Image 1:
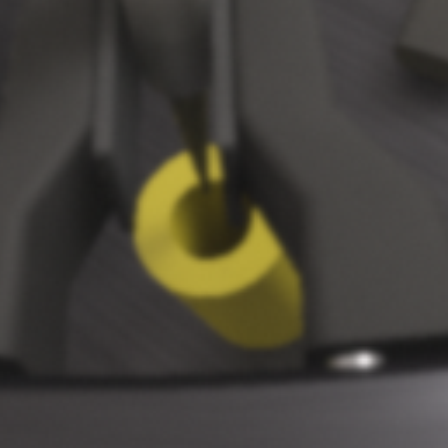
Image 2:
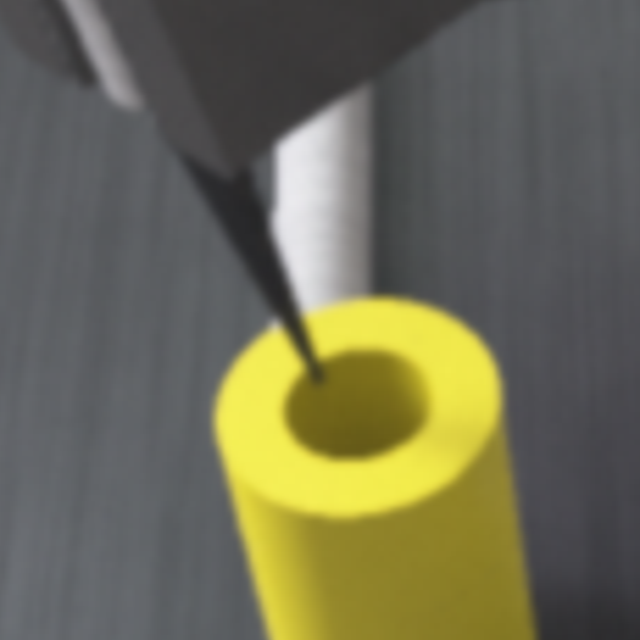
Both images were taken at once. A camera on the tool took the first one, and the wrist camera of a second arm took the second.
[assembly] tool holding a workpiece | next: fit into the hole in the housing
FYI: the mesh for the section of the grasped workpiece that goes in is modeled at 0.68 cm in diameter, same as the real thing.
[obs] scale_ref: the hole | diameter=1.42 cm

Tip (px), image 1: (205, 190)
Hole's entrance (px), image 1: (211, 219)
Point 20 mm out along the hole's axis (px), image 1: (176, 175)
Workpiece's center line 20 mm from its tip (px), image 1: (193, 128)
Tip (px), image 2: (319, 380)
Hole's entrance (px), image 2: (357, 403)
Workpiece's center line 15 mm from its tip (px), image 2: (263, 261)
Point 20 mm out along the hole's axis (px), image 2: (327, 252)
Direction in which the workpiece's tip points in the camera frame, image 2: [0.28, 0.69, 0.67]
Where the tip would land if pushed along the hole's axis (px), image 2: (327, 418)
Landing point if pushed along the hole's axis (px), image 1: (214, 201)

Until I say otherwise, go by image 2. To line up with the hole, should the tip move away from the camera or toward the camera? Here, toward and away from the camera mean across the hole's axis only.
Away

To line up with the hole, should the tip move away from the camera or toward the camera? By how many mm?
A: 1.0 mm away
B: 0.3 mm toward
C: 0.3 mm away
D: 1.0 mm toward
A

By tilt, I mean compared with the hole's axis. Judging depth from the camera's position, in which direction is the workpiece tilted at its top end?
Away from the camera's position

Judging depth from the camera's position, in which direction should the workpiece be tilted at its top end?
Toward the camera's position

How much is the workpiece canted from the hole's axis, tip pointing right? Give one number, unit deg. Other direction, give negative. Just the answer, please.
10

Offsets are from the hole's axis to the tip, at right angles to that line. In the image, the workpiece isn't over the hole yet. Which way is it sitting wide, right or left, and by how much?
Left, 3.0 mm

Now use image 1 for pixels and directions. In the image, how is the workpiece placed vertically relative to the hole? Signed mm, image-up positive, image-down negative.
+3.1 mm

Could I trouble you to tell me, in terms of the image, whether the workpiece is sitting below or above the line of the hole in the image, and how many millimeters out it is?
Above, 3.1 mm

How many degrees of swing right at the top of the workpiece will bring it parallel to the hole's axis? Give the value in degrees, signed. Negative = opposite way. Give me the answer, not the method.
-10

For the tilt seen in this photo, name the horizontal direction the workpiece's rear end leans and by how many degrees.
Right, 10°
